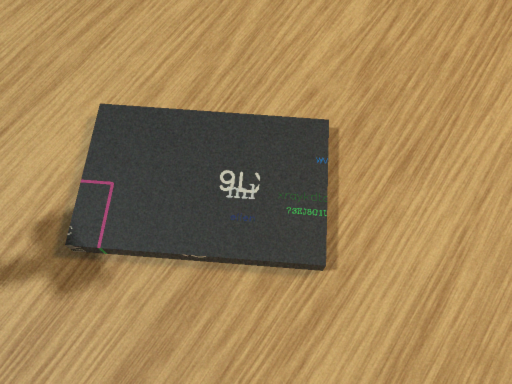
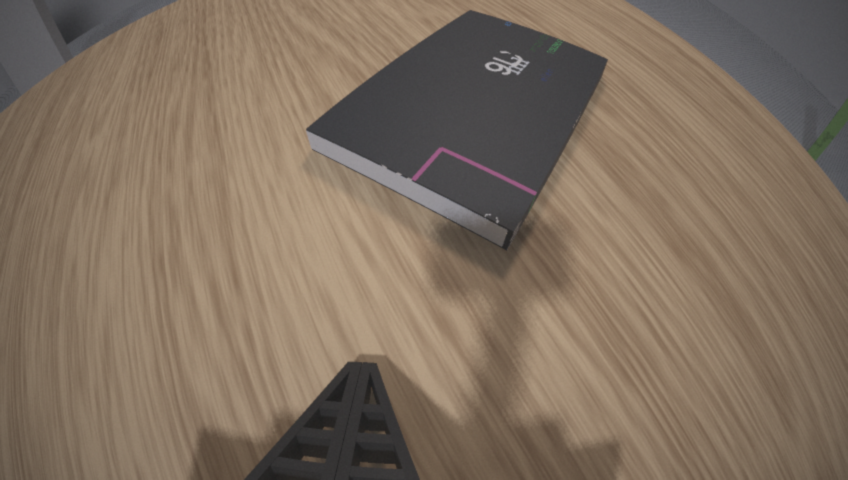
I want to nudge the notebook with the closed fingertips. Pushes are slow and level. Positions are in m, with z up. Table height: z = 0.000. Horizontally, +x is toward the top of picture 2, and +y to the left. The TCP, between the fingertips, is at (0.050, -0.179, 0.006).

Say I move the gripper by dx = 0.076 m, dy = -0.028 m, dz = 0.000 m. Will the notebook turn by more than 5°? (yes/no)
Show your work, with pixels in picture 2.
The push goes from (363, 369) to (451, 169).
In picture 2, it goes mostly up.
The center of mass is at (484, 89).
The push's line passes through the center of mass.
Pushing up, through the center of mass, slides it with almost no turn.
Answer: no

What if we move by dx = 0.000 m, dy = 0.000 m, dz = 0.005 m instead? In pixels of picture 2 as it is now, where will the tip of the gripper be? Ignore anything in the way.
(360, 366)
